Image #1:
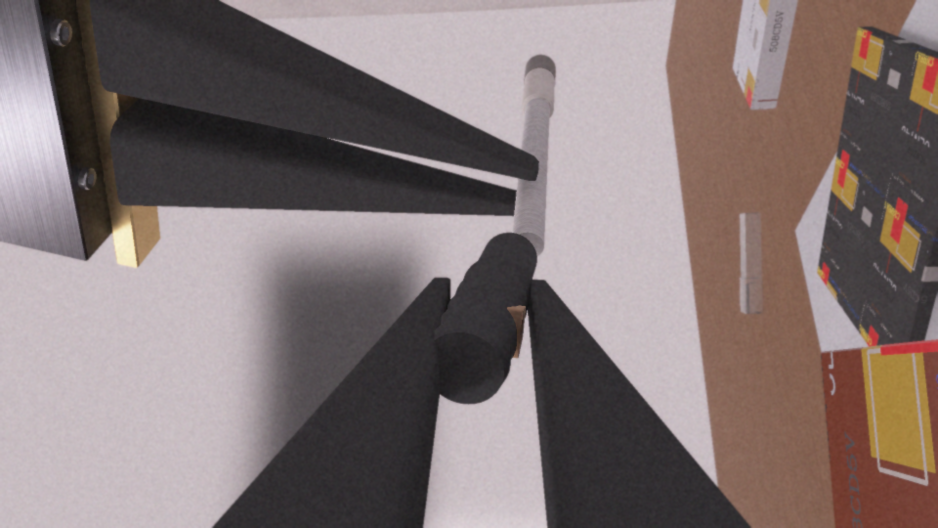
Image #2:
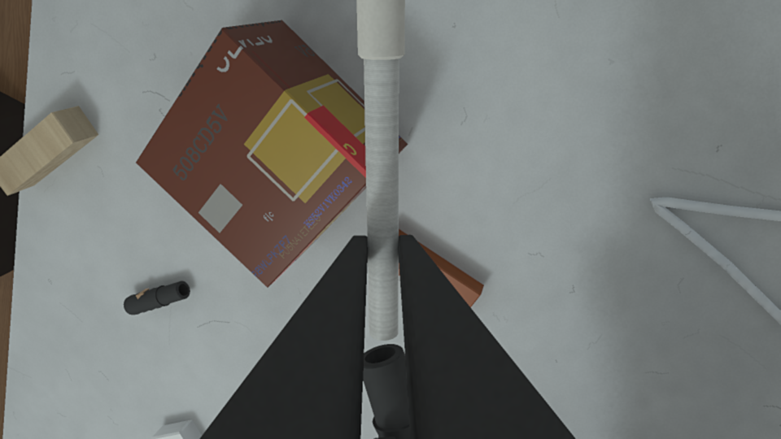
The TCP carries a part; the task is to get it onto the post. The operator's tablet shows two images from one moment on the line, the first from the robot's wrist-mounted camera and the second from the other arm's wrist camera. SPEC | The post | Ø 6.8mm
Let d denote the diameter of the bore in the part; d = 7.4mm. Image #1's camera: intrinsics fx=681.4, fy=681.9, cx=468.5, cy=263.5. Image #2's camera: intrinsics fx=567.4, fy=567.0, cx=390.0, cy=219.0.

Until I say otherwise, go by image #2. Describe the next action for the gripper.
Swing the part's rear end 15 degrees to the left and 9 degrees away from the viewer, pivoting on its leading end. Shift the part 0.9 mm to the right and 3.2 mm away from the viewer. Then push it straight on.
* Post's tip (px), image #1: (527, 245)
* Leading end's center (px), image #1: (510, 257)
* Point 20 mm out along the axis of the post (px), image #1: (522, 312)
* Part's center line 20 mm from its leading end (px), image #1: (492, 298)
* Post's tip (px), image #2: (383, 332)
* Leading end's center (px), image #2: (380, 354)
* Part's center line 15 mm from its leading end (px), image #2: (397, 411)
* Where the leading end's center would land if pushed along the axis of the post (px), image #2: (380, 340)
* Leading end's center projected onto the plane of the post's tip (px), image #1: (511, 245)

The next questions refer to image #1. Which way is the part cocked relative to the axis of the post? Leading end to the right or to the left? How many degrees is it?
6 degrees right

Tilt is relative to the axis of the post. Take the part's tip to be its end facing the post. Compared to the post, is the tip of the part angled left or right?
Right.
